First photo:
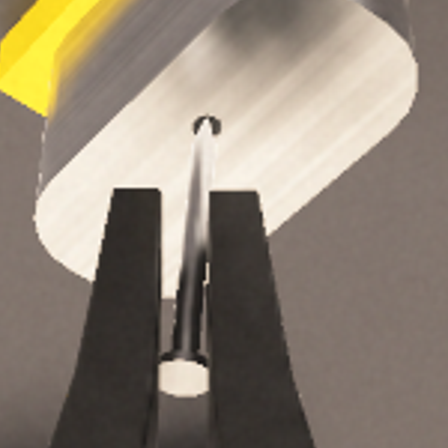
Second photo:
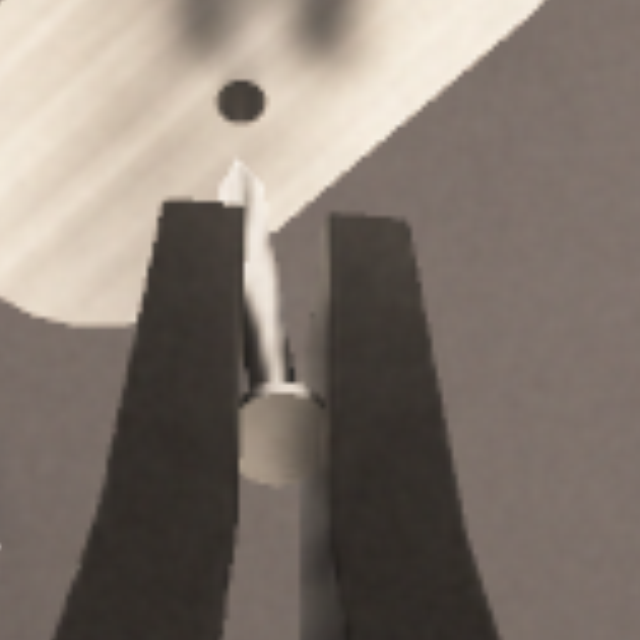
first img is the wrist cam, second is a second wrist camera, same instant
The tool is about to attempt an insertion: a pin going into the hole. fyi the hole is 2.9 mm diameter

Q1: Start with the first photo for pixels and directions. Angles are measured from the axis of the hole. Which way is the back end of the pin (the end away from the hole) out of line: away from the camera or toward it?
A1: Away from the camera

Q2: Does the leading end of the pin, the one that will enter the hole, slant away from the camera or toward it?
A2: toward

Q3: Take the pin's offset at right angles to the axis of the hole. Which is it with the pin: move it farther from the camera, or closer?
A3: Move it farther from the camera, 2.7 mm.

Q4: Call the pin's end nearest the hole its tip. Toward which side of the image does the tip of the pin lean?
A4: Right
